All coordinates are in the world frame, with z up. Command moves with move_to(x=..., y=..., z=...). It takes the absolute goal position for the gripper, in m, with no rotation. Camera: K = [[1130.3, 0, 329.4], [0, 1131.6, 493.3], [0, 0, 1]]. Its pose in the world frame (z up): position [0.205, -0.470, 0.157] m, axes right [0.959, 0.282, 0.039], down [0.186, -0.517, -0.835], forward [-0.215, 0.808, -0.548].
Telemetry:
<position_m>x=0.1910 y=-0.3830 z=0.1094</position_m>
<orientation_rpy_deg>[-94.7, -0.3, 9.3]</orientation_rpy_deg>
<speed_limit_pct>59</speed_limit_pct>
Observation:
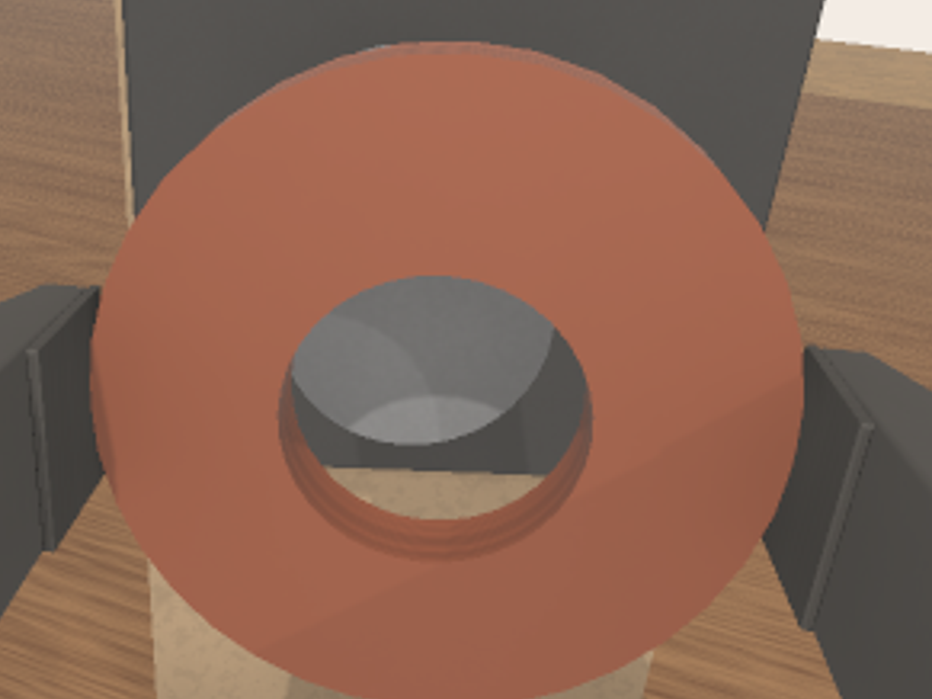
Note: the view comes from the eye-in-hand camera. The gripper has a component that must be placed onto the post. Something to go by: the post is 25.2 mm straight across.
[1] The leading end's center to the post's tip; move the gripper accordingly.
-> move_to(x=0.1880, y=-0.3794, z=0.1138)
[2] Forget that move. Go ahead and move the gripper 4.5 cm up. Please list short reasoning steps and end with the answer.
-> Now at x=0.1910 y=-0.3830 z=0.1094
Move by x=0.0000 y=0.0000 z=0.0450
x: 0.1910 + 0.0000 = 0.1910
y: -0.3830 + 0.0000 = -0.3830
z: 0.1094 + 0.0450 = 0.1544
=> move_to(x=0.1910, y=-0.3830, z=0.1544)
